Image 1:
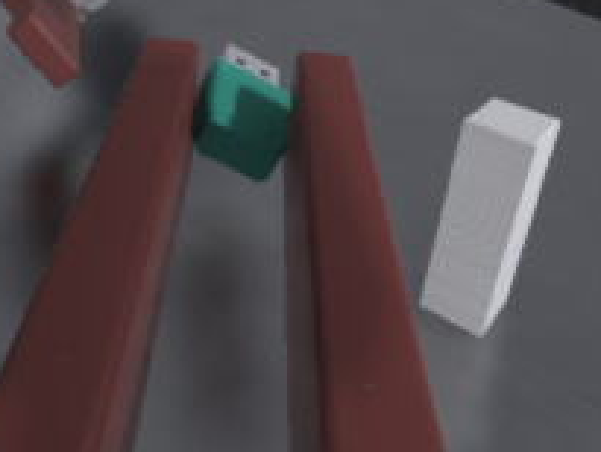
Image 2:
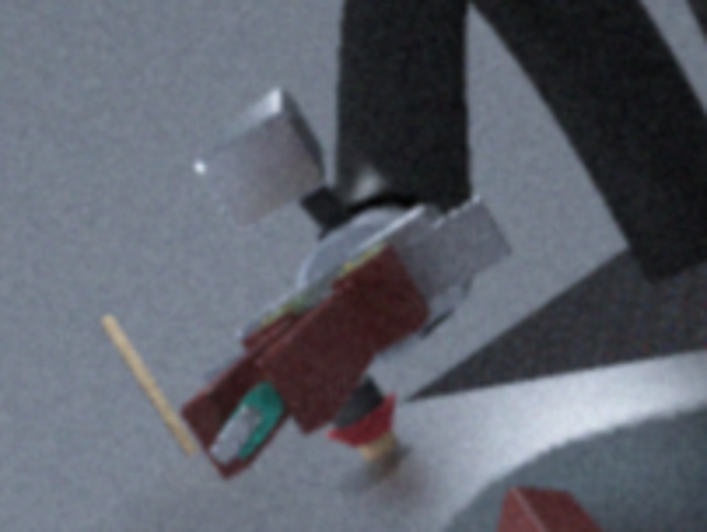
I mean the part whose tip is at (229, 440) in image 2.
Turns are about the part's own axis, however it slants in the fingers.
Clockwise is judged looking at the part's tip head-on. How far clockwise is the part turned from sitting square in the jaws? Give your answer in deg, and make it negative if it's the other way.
-24
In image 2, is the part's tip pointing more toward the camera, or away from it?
toward
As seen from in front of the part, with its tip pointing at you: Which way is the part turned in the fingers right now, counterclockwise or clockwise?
counterclockwise
